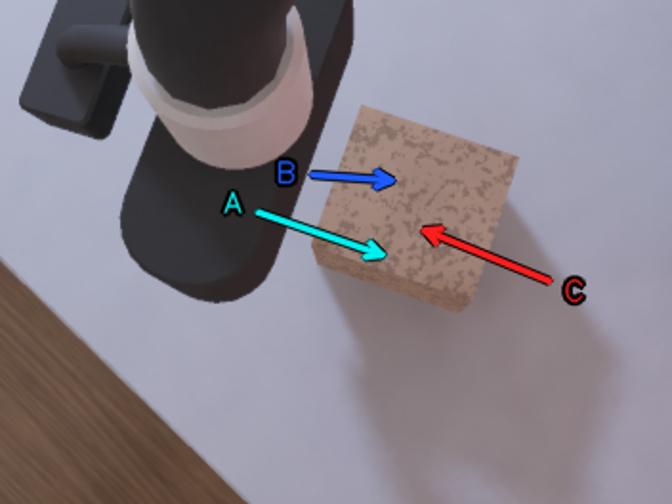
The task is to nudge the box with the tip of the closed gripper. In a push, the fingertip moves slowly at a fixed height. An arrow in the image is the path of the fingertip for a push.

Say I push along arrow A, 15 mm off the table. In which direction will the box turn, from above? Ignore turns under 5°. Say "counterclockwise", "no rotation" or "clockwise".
counterclockwise
